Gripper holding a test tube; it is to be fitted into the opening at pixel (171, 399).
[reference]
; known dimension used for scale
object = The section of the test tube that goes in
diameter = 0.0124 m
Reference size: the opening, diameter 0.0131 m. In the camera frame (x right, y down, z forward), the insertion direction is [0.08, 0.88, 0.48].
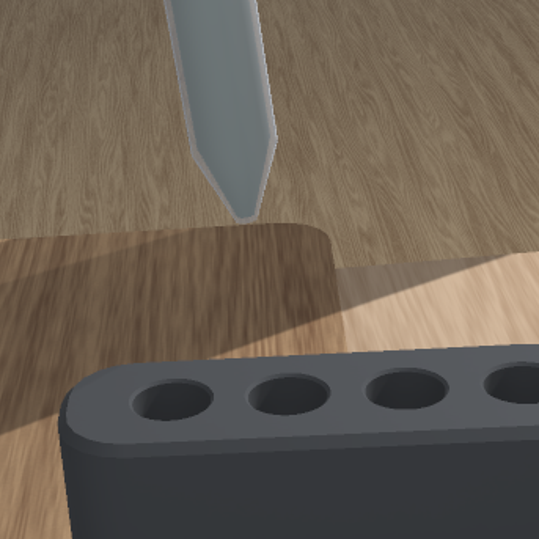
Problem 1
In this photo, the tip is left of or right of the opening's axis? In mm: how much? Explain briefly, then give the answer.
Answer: Tip at [246, 219], opening at [171, 399]
Gap along the axis ≈ 37.7 mm
Pushed straight in, it lands at [259, 442]
Its miss has a component of 84.5 px right
Scale that way ≈ 6.2 px/mm
Offset = 84.5 / 6.2 = 13.6 mm
So: Right, 13.6 mm

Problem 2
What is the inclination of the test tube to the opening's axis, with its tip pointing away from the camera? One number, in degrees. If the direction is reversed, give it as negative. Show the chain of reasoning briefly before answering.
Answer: If it were straight, the test tube would be seen about 67° from end-on
It's seen about 70° from end-on
Its upper end leans 70 - 67 = 3° farther from the camera, so its tip points closer to the camera
So: -3

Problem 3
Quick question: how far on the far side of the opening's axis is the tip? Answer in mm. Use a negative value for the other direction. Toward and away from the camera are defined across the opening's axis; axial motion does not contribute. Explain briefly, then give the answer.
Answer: Tip at [246, 219], opening at [171, 399]
Gap along the axis ≈ 37.7 mm
Pushed straight in, it lands at [259, 442]
Its miss has a component of 49.0 px closer to the camera
Scale that way ≈ 3.12 px/mm
Offset = 49.0 / 3.12 = 15.7 mm
So: -15.7

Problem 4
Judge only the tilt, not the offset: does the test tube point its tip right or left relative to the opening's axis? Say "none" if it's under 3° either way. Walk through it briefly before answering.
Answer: Tip at [246, 219]
30 mm back along its center line: [212, 16]
If it were straight, that would be at [234, 16]
The difference has a component of 21.9 px left
At about 7.34 px/mm, that's 21.9 / 7.34 = 3.0 mm
Its upper end leans asin(3.0 / 30) = 6° that way, so its tip points right
So: Right

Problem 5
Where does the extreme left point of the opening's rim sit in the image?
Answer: [131, 402]

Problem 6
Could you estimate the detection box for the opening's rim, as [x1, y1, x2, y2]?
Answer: [132, 380, 210, 419]

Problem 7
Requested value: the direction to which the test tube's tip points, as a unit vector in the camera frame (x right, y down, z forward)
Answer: [0.18, 0.88, 0.43]
